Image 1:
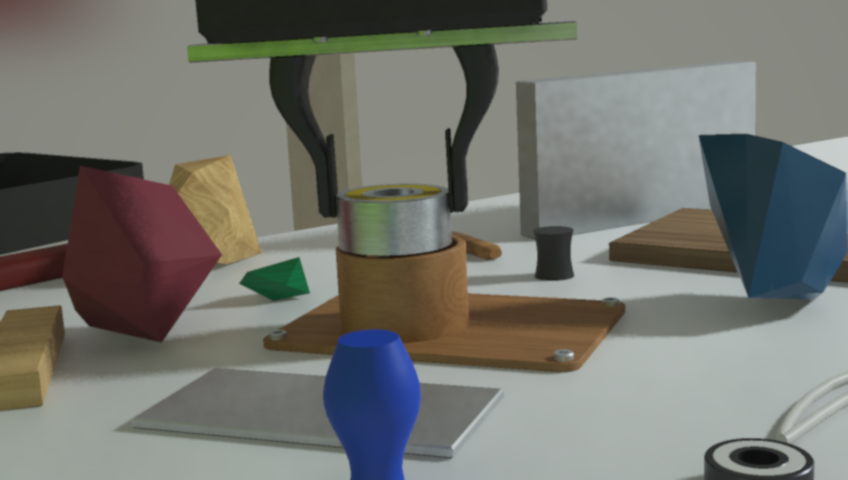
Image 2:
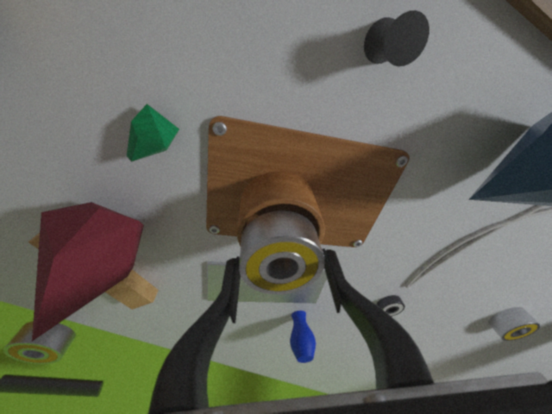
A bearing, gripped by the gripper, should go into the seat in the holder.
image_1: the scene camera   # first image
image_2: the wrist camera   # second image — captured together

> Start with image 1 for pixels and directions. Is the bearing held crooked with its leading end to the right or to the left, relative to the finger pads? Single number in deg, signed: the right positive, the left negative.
-1
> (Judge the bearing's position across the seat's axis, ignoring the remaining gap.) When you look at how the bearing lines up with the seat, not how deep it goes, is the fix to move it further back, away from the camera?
Yes
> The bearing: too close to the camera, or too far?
Too close
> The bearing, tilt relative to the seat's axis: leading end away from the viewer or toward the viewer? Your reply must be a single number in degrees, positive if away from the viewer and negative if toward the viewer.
0
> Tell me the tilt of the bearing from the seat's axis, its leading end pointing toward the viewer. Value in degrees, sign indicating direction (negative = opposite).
0
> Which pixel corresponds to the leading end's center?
x=395, y=243
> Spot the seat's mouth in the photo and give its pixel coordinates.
x=400, y=244
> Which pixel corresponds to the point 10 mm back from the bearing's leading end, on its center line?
x=394, y=215
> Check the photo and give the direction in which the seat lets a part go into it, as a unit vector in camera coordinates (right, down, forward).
[0.05, 0.98, 0.21]
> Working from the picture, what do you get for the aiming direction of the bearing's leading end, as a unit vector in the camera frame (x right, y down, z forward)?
[0.04, 0.98, 0.20]
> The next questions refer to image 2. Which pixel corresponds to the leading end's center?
x=279, y=241
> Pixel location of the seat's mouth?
x=281, y=235
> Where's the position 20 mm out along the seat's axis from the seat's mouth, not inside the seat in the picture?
x=285, y=266
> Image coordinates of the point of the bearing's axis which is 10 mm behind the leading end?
x=281, y=255
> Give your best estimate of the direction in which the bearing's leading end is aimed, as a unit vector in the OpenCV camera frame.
[-0.09, -0.56, 0.82]
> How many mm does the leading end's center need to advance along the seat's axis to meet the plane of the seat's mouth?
1.1 mm
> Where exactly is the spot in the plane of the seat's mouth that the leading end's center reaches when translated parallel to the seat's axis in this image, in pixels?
x=279, y=240
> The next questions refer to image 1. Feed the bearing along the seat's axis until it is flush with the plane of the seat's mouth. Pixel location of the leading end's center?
x=395, y=246
